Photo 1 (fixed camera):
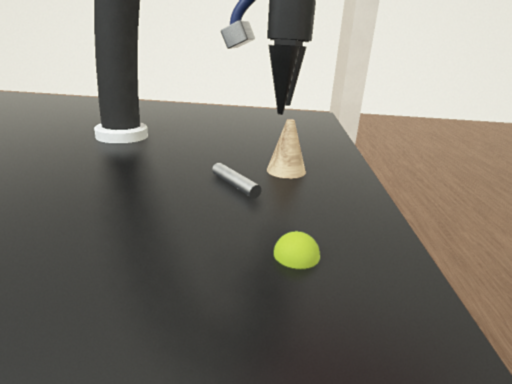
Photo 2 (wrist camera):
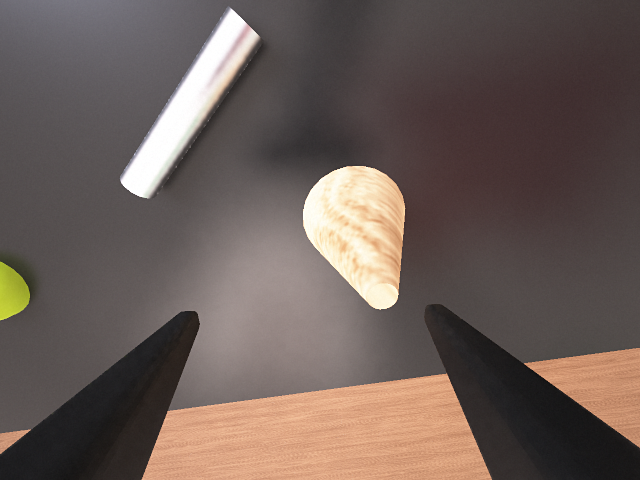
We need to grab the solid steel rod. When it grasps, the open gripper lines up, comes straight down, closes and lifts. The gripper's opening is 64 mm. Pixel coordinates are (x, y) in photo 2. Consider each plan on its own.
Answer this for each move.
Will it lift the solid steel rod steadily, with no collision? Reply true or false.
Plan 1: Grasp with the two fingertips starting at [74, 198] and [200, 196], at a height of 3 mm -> false
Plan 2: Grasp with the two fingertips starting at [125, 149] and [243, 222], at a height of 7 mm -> true
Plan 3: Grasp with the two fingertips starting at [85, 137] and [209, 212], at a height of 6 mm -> true
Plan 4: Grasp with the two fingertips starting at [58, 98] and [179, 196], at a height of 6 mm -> true
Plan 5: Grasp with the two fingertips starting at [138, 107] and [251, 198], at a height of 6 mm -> true
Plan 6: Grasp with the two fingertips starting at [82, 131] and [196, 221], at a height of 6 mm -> true
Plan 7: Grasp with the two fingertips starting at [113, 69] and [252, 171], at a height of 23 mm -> false
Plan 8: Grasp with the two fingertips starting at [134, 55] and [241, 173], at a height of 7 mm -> true
